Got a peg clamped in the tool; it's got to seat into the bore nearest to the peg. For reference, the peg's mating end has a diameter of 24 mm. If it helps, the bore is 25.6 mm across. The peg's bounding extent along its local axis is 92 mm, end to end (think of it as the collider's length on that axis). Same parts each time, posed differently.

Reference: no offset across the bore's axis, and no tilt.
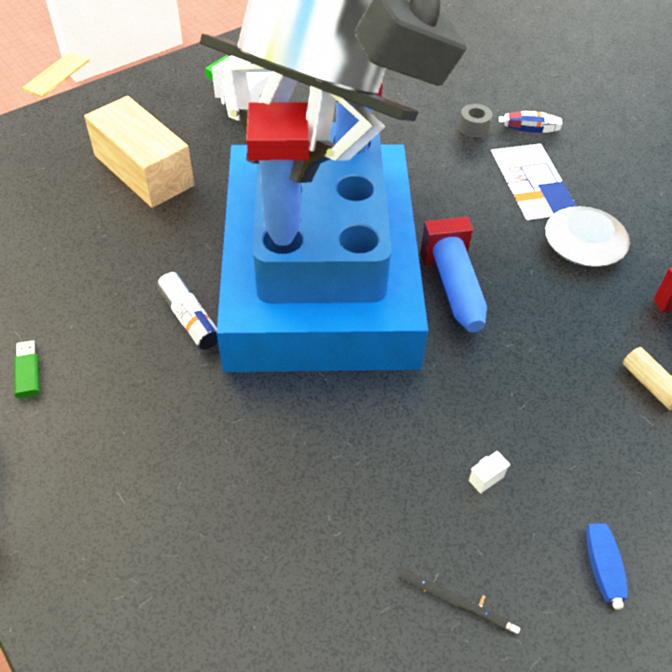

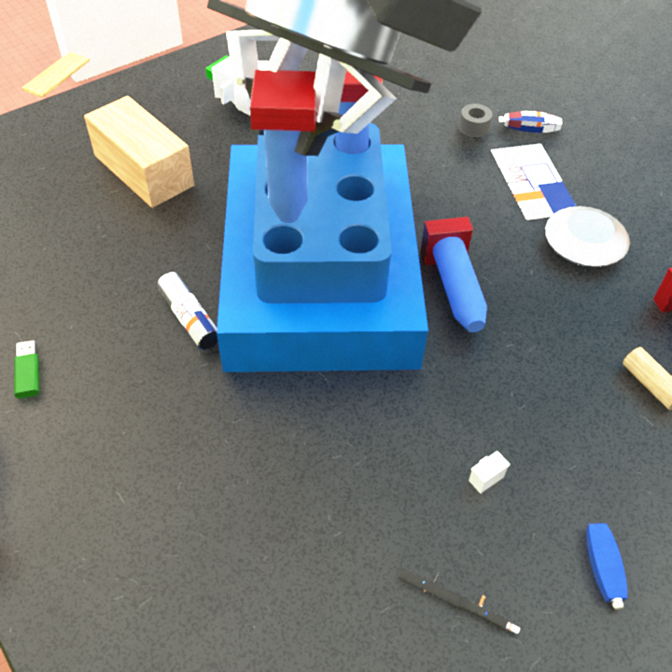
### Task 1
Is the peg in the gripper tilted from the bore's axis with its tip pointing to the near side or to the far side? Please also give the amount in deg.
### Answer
0°
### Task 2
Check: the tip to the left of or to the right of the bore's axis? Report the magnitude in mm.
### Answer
right, 4.0 mm
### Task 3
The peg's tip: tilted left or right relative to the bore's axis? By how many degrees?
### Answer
0°
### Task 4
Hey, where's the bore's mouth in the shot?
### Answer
(283, 238)
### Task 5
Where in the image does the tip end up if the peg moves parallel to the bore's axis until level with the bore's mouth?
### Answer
(289, 241)

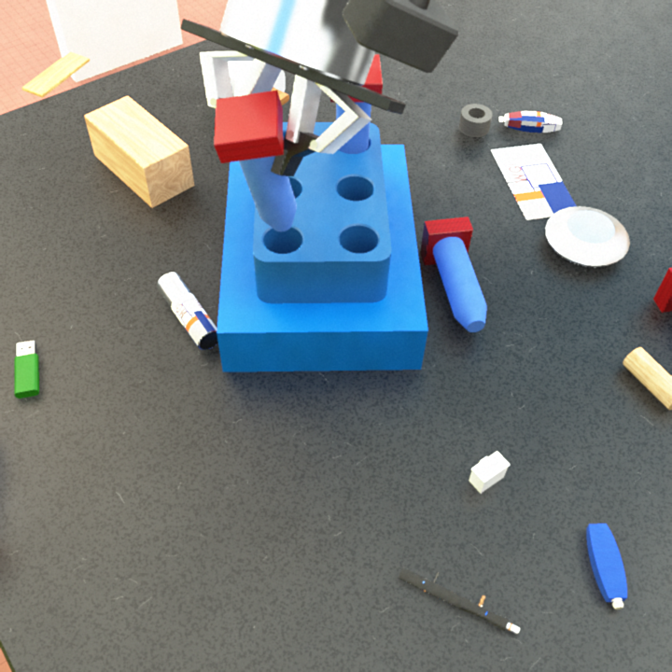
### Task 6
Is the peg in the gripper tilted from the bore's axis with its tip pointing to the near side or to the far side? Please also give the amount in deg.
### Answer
far side, 8°
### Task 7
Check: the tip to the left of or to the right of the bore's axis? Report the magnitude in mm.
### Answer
right, 0.1 mm
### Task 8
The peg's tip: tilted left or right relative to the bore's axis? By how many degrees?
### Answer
right, 11°
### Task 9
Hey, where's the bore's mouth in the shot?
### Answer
(283, 238)
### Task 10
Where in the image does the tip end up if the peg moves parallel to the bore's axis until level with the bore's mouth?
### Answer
(283, 241)

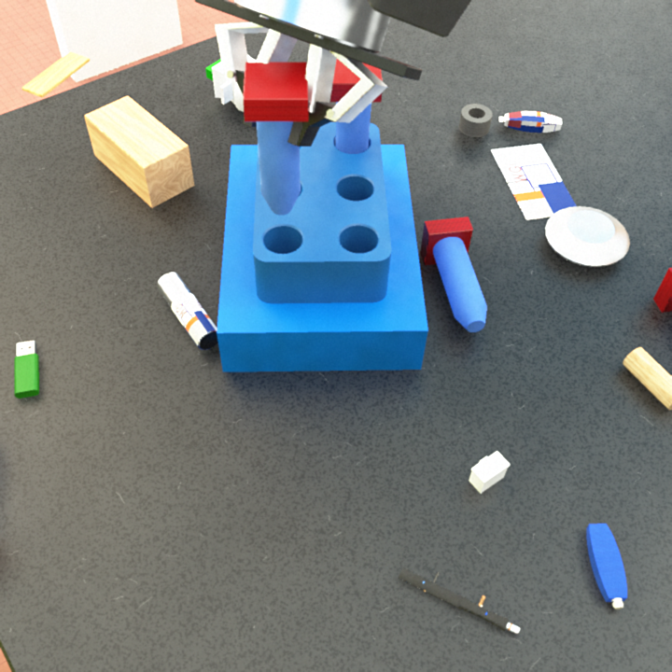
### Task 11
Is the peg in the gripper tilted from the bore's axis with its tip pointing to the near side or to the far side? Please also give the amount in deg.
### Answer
0°
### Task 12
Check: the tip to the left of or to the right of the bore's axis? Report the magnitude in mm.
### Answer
left, 0.1 mm
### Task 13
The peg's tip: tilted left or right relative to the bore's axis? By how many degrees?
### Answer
0°
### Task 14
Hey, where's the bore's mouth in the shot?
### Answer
(283, 238)
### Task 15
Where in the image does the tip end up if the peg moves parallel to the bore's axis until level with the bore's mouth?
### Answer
(282, 235)

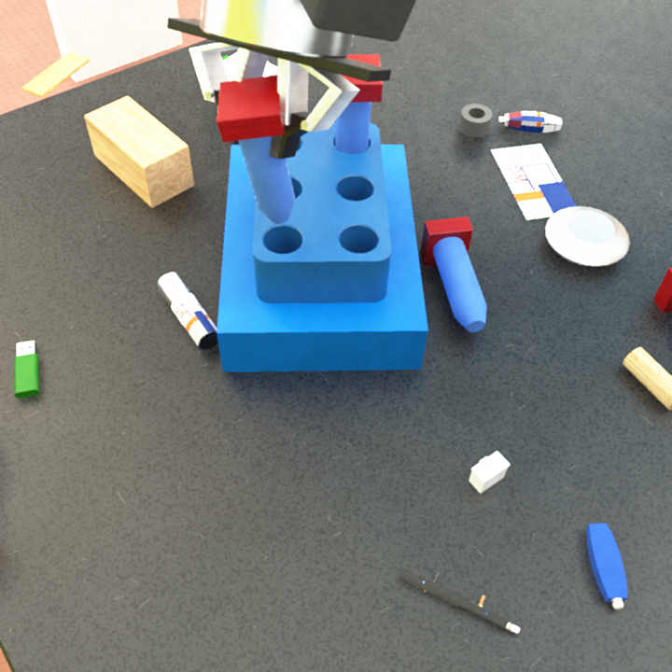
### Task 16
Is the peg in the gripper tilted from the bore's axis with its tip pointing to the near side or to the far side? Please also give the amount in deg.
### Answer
far side, 2°
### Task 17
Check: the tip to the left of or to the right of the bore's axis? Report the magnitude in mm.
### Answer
left, 1.2 mm
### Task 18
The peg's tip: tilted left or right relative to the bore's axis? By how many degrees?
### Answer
right, 9°
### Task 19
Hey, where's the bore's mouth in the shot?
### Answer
(283, 238)
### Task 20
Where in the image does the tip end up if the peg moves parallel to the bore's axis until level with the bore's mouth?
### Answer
(281, 234)

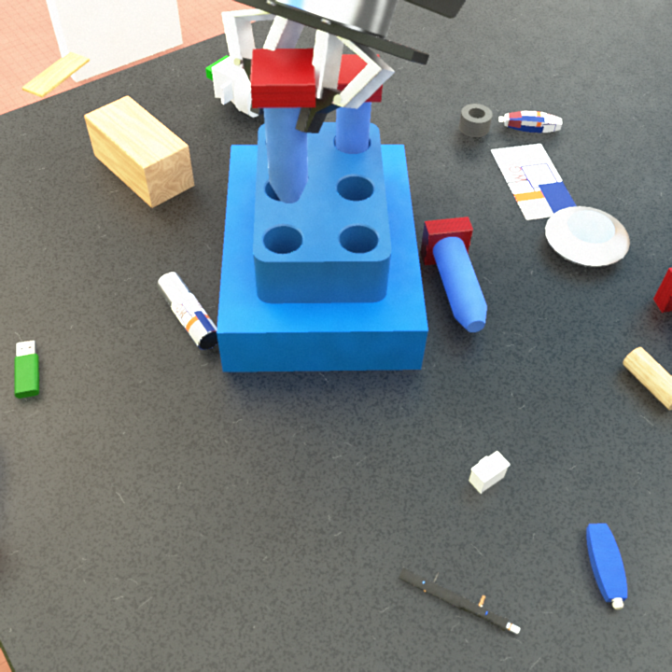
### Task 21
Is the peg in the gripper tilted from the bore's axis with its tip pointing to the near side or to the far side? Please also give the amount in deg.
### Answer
0°
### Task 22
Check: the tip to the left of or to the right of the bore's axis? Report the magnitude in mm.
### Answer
right, 5.1 mm
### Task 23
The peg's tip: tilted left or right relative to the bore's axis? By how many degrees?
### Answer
right, 1°
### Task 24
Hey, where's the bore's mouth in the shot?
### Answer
(283, 238)
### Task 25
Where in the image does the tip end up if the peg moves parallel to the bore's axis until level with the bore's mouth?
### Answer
(290, 230)
